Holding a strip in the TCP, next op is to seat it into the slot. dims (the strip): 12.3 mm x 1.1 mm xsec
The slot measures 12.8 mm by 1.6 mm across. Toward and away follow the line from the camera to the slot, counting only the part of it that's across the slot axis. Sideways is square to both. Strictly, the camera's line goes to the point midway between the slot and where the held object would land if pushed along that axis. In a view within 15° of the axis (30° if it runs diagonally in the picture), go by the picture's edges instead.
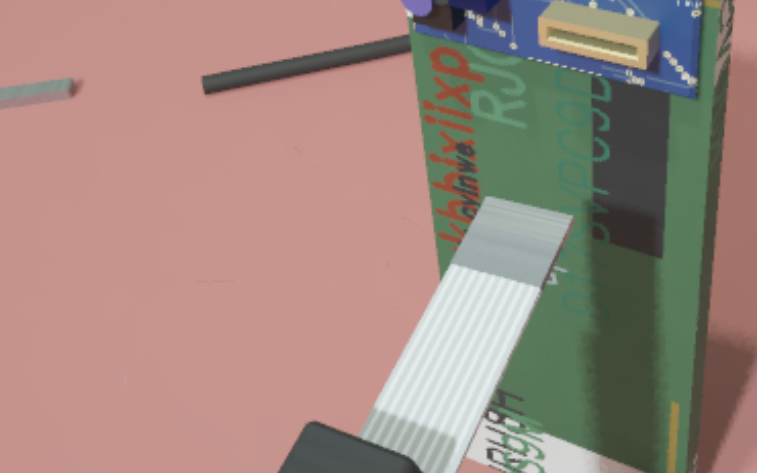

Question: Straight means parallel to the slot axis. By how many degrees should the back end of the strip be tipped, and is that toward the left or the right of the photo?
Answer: 8°, toward the left.
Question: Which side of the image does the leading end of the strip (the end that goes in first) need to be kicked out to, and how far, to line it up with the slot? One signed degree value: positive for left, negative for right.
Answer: -8°
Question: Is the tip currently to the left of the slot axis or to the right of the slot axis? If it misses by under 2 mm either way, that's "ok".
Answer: Right
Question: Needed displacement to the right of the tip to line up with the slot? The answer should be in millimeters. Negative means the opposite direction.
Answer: -6.1
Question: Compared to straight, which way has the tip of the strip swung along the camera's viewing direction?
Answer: Toward the camera
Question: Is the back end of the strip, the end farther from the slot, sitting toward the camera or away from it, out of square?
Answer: Away from it
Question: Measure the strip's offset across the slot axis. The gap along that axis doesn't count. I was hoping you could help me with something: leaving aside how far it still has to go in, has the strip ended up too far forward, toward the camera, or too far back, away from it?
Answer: back
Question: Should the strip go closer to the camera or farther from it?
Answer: Closer
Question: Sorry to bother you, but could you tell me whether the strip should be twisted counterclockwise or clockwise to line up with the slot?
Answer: Clockwise
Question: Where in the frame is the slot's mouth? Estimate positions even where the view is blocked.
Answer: [591, 42]
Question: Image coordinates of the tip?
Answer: [530, 208]
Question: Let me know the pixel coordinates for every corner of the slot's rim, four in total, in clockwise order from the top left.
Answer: [548, 28], [636, 48], [635, 57], [548, 37]
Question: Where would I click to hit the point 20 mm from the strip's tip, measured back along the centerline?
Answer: [456, 354]
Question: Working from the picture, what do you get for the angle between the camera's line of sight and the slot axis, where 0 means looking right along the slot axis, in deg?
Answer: 40
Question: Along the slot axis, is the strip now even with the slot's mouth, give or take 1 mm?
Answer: No
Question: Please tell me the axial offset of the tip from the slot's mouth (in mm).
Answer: 20.1
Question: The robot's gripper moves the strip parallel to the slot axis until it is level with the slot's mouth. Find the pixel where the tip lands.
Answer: [592, 116]
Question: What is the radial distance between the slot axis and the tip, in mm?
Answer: 12.4
